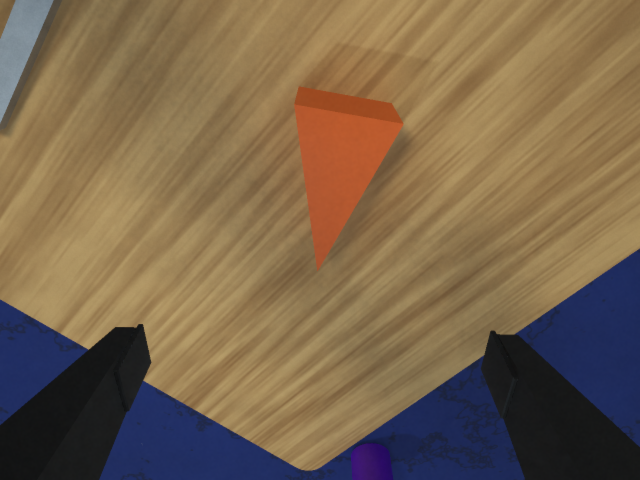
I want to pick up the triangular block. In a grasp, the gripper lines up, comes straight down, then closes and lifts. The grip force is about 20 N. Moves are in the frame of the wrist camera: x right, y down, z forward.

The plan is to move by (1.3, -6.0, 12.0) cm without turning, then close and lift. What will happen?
The fingers miss it, and close on air.

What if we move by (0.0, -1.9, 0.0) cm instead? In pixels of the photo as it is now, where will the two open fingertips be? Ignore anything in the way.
(147, 266) and (485, 272)
